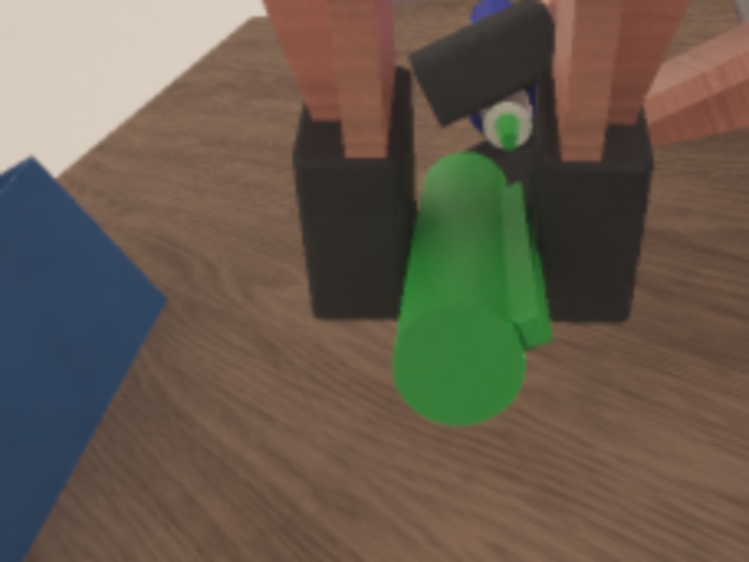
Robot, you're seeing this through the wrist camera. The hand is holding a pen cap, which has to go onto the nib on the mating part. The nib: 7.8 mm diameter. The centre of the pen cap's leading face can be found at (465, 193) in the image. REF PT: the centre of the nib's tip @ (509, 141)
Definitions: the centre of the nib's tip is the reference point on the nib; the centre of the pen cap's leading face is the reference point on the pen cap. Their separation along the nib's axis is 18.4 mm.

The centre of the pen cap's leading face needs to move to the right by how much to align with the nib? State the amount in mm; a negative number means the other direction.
6.0

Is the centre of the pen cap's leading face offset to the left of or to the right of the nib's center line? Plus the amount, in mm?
6.0 mm left

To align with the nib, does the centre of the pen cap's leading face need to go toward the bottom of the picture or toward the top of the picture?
up

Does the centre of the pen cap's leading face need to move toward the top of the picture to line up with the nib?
yes

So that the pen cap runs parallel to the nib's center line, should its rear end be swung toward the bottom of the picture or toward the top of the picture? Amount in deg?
0°

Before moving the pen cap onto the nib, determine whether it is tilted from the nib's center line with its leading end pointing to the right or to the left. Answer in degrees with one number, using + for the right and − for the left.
0

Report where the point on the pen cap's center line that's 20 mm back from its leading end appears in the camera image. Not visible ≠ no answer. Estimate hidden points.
(463, 249)

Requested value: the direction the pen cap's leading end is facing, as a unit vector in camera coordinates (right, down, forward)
[-0.01, -0.30, 0.95]

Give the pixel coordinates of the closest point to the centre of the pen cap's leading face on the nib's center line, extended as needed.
(513, 178)

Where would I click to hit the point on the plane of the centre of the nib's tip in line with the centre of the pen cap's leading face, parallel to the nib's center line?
(466, 155)

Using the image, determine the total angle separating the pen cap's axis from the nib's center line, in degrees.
0
